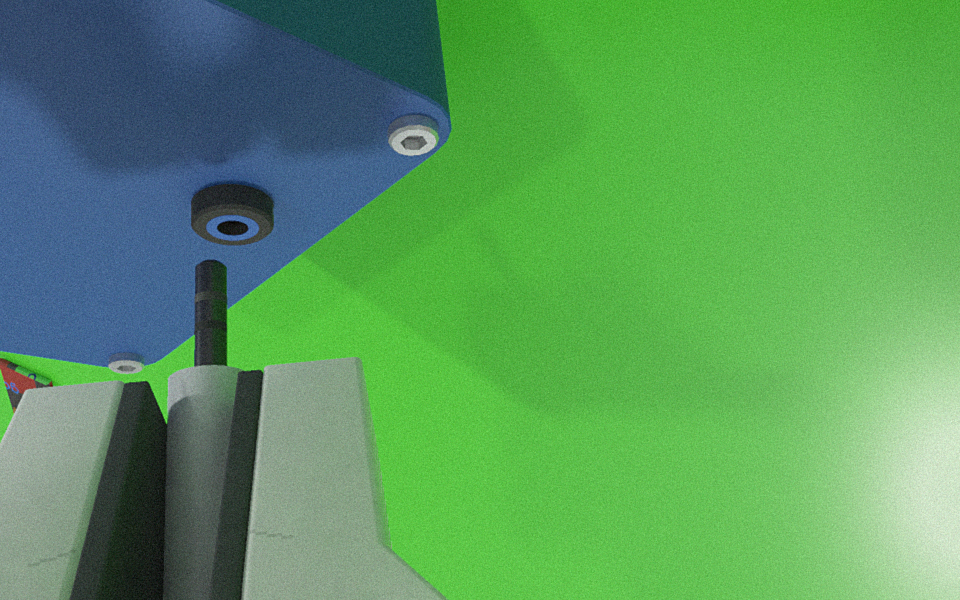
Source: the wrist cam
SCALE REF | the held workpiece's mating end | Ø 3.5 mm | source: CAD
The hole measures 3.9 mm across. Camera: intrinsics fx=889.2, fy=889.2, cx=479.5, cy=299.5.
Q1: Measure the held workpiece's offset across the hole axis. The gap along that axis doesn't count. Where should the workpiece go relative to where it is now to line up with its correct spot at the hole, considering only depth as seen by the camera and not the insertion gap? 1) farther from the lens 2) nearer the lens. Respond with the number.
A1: 1
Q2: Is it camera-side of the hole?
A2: Yes.
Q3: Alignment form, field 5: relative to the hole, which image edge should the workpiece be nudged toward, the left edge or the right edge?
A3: Right edge
